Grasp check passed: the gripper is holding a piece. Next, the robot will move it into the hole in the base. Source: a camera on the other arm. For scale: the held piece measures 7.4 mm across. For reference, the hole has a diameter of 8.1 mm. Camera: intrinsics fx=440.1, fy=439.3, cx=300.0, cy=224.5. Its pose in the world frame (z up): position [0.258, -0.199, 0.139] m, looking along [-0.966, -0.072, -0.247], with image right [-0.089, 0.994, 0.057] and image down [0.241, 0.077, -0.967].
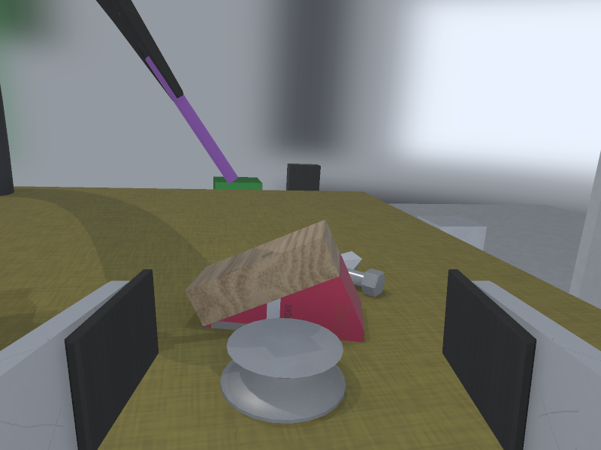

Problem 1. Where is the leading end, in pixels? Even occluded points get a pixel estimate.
(233, 180)
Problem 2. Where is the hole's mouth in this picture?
(266, 254)
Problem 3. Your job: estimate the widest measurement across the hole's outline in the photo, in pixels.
13 px
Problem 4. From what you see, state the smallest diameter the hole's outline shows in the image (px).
3 px
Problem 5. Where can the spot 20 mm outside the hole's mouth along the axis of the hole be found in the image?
(254, 226)
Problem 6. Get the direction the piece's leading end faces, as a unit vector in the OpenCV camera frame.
[0.52, 0.82, 0.26]
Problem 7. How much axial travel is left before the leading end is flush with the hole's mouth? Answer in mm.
52 mm
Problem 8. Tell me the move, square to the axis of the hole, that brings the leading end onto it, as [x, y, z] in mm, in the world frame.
[-1.1, -0.6, -0.3]
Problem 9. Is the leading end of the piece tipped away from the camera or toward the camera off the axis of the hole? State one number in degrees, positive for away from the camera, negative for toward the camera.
3
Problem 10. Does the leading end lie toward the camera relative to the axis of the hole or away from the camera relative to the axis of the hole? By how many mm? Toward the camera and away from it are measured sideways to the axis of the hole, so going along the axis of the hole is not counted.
Can't tell exactly from this view: somewhere between 12 mm toward and 1 mm away. A closer look or another angle would help.
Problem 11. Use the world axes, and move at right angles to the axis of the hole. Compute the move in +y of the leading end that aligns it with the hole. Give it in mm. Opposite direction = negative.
-1
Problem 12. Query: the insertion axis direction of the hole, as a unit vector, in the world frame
[0.00, 0.45, -0.89]
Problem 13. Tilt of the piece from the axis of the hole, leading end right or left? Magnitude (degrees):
Right, 9°
